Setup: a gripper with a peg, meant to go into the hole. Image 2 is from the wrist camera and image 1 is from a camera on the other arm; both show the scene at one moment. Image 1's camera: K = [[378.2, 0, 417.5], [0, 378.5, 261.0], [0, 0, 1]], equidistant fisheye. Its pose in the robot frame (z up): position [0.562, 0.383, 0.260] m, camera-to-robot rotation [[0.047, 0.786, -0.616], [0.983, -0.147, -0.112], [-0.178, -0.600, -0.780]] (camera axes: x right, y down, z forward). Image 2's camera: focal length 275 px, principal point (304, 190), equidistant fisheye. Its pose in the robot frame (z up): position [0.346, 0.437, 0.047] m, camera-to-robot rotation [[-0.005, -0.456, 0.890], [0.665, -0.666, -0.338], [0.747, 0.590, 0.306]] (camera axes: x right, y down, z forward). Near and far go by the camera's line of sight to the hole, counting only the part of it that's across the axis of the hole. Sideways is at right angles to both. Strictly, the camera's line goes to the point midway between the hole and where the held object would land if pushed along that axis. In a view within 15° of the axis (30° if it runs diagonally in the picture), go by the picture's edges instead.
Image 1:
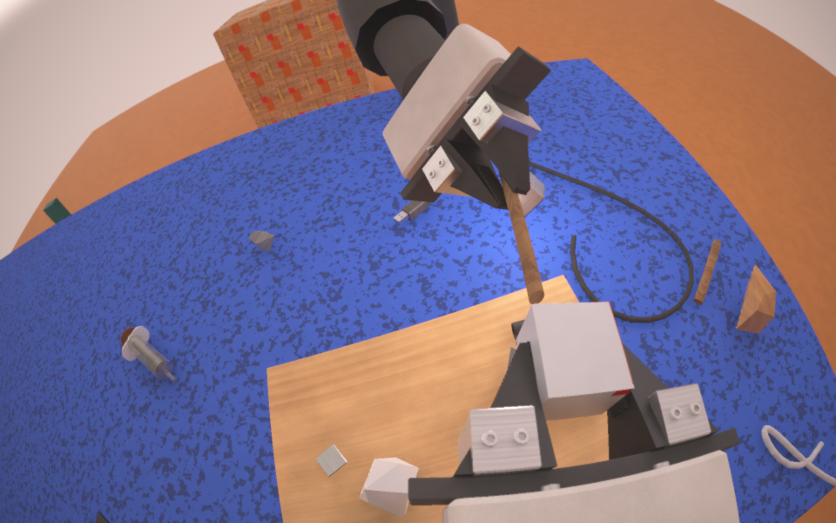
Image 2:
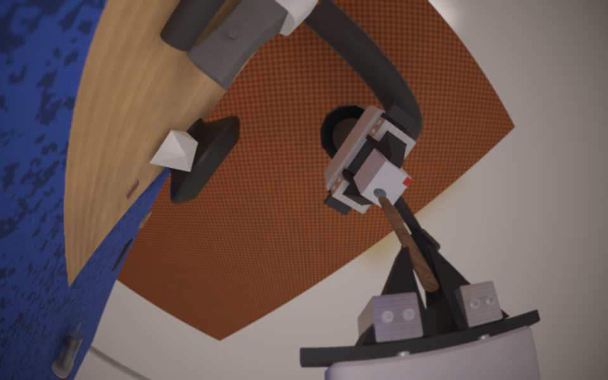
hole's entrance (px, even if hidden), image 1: (542, 324)
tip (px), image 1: (536, 297)
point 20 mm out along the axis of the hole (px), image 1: (532, 279)
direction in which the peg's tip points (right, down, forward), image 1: [0.00, 0.76, -0.65]
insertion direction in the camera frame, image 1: [0.00, 0.76, -0.65]
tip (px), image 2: (384, 201)
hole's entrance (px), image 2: (380, 193)
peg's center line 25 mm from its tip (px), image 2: (395, 220)
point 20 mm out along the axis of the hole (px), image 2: (388, 207)
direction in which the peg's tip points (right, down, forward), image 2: [0.00, -0.40, 0.92]
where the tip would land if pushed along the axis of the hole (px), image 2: (379, 193)
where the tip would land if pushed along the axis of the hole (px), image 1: (542, 325)
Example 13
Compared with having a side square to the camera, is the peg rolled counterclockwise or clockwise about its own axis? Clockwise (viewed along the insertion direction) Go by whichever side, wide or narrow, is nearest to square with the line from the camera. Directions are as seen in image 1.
counterclockwise
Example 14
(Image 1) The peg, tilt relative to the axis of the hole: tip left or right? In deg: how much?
0 degrees
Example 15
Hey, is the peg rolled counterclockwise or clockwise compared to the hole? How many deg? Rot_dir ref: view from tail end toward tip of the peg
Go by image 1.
0 degrees
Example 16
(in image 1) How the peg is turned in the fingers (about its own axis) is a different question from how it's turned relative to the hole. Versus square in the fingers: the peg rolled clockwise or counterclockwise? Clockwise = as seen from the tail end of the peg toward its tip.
clockwise
